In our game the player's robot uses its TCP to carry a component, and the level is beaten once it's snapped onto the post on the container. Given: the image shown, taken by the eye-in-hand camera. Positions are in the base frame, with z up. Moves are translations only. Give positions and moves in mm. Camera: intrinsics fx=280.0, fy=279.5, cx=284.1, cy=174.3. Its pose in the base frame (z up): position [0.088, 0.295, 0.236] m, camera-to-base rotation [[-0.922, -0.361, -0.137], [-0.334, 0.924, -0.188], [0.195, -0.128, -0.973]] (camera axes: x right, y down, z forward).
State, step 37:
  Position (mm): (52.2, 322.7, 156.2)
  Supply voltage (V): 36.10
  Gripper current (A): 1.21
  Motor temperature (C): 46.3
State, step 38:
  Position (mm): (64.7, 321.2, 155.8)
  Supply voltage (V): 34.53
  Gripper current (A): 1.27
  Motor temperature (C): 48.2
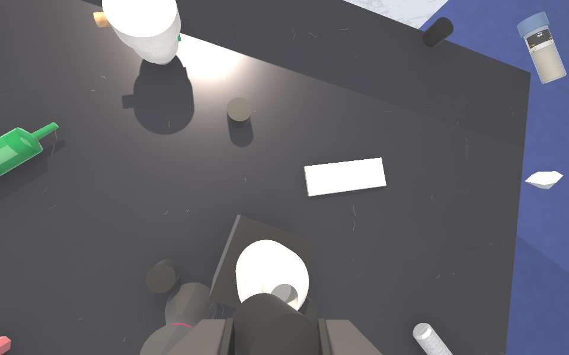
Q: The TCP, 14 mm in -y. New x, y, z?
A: (64.7, 307.2, 155.8)

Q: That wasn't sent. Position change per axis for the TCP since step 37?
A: (12.5, -1.5, -0.4)

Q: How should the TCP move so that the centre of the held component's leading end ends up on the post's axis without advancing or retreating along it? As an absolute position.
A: (53.0, 317.1, 155.8)
